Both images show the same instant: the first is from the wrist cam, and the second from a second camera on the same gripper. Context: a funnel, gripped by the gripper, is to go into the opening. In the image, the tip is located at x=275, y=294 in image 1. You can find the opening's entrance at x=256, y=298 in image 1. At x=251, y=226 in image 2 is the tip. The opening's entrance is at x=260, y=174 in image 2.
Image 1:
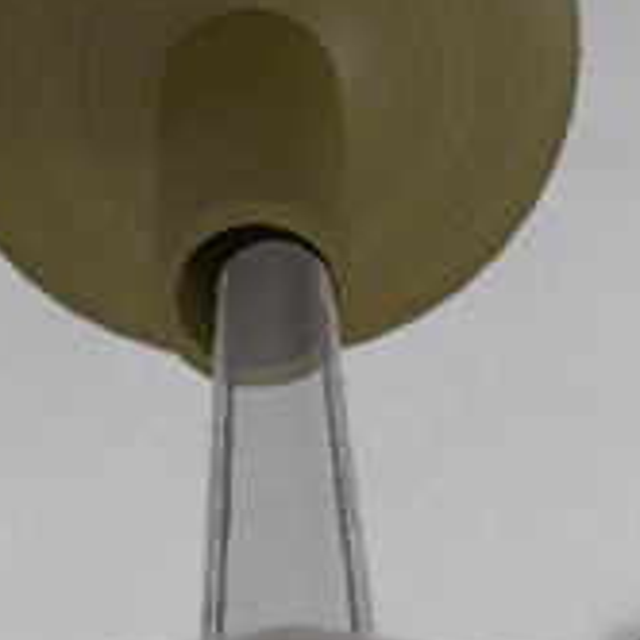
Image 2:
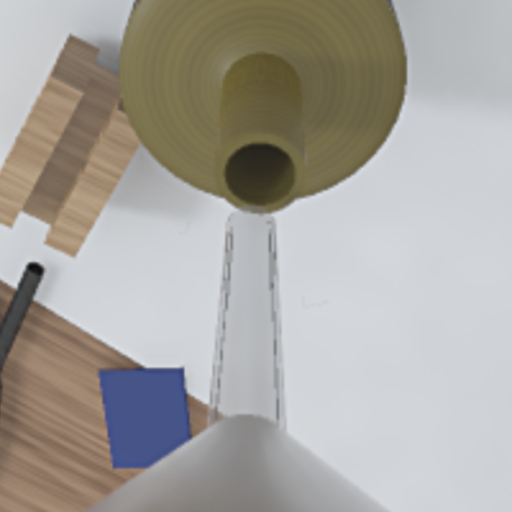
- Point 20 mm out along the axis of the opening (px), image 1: x=261, y=462
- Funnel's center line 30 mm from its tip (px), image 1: x=285, y=553
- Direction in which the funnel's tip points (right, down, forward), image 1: [-0.06, -0.65, 0.75]
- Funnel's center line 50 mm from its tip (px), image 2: x=245, y=493
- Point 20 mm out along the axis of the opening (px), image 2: x=258, y=246
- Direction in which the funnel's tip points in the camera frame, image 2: [0.05, -0.45, 0.89]
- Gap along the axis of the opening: 7.6 mm
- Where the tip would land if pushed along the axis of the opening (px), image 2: x=252, y=199
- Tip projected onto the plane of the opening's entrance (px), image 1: x=272, y=236
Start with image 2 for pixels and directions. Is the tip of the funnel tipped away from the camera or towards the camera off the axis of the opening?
Towards
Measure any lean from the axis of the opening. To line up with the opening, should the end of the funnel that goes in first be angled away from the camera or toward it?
away
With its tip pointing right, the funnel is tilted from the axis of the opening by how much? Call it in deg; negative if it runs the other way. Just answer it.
0
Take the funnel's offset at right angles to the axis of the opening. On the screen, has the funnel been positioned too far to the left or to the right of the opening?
It has been positioned too far to the left.
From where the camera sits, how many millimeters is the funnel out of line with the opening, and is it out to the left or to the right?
1.2 mm, to the left
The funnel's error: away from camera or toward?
Away from the camera.
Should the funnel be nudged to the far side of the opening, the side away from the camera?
No
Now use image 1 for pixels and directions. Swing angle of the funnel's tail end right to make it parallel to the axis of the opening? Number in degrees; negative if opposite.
0
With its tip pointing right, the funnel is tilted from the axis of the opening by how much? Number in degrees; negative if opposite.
0
